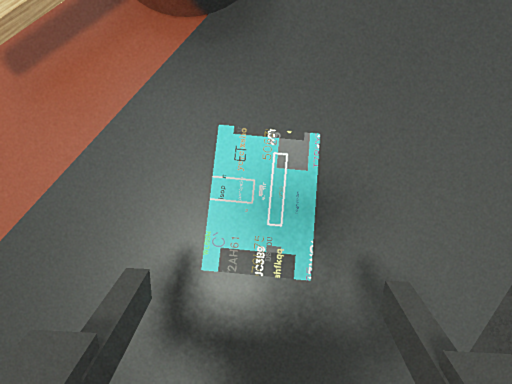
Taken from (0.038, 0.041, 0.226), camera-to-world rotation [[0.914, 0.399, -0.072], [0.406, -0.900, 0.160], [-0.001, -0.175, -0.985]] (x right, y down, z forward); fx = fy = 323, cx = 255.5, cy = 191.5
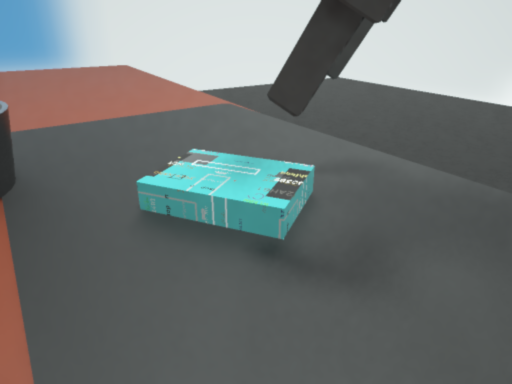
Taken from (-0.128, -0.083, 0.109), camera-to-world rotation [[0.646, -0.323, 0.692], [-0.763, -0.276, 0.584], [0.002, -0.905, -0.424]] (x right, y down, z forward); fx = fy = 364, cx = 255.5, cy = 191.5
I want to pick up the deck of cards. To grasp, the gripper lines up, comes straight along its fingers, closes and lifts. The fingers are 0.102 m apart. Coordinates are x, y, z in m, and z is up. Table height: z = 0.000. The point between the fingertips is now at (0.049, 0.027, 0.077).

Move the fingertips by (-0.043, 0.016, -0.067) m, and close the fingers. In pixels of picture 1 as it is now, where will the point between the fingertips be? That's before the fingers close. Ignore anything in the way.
(214, 226)

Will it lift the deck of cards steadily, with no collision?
No
